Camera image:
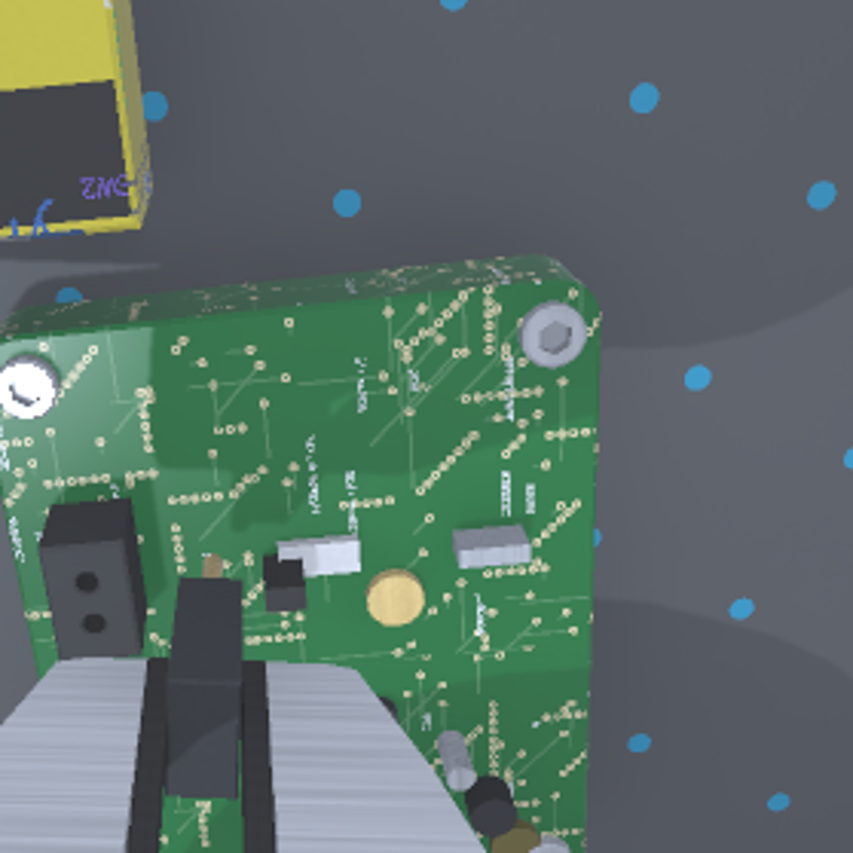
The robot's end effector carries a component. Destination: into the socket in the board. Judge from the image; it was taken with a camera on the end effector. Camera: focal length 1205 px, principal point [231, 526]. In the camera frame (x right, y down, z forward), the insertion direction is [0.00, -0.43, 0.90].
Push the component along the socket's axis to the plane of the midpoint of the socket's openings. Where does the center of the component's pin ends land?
[212, 576]
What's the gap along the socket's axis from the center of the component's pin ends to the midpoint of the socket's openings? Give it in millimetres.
2 mm
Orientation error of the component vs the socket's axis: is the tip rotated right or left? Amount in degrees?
right, 1.2°
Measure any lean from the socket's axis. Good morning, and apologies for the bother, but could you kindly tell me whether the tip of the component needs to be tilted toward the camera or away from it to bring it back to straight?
Toward
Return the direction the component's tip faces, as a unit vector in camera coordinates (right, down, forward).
[0.01, -0.38, 0.93]
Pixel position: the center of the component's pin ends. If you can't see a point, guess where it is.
[212, 584]
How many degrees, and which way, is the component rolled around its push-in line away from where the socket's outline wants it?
7.8° clockwise.
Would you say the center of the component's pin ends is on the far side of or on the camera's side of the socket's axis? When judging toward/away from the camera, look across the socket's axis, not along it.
camera's side
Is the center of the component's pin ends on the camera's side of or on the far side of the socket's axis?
camera's side
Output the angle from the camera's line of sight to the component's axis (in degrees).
24.9°
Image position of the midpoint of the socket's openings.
[90, 604]
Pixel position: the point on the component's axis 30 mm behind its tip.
[203, 740]
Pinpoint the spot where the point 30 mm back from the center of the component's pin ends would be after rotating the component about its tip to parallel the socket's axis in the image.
[208, 759]
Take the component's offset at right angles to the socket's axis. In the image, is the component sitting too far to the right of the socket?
Yes
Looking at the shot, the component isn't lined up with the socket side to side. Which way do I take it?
Left
